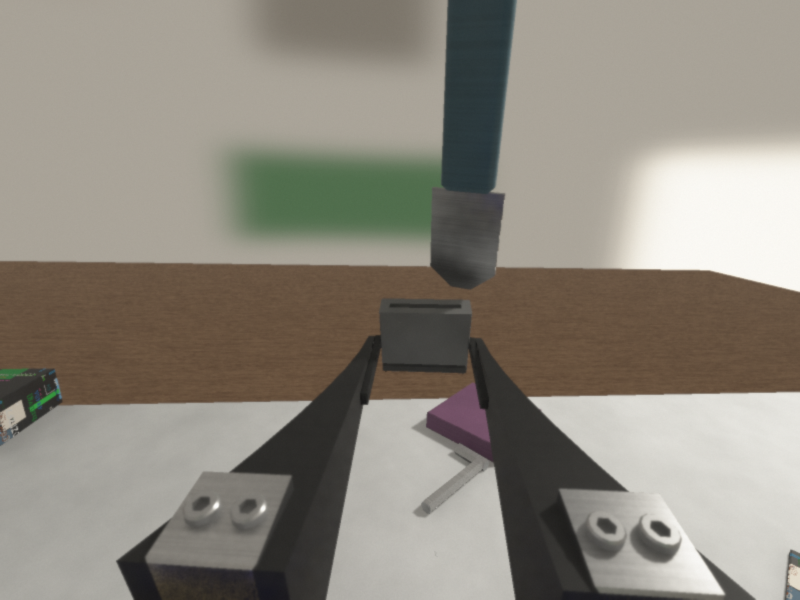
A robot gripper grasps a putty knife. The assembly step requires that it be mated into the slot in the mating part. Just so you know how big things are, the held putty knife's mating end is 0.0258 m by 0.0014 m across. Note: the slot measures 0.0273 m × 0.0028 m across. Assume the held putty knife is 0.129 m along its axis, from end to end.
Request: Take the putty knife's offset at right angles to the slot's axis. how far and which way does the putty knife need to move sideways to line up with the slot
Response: 13.4 mm left
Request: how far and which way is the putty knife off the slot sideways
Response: 13.4 mm right
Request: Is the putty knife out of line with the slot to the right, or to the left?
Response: right
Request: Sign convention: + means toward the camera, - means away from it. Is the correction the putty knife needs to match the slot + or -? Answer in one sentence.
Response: The correction is +.
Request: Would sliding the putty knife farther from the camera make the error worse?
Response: Yes
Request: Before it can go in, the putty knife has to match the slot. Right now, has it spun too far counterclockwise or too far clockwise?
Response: clockwise
